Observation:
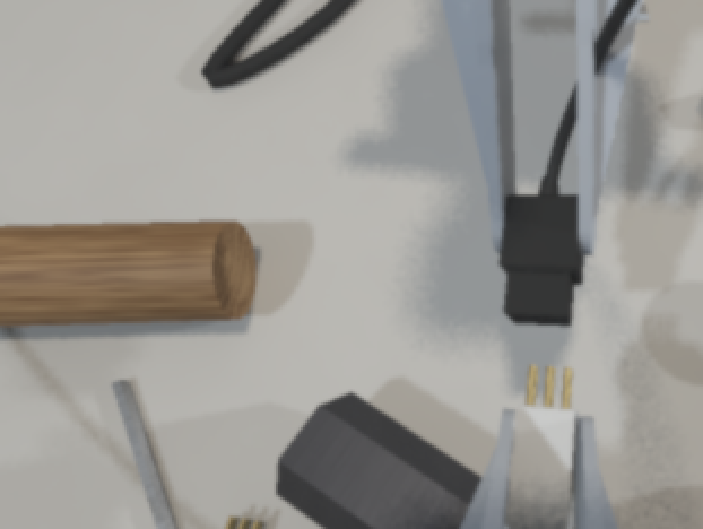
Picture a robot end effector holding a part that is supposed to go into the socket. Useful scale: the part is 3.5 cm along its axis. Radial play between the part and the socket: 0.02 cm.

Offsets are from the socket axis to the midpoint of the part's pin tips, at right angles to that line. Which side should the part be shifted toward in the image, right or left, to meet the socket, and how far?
Left, 3.3 mm

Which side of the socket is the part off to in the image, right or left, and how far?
Right, 3.3 mm

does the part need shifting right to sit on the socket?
no
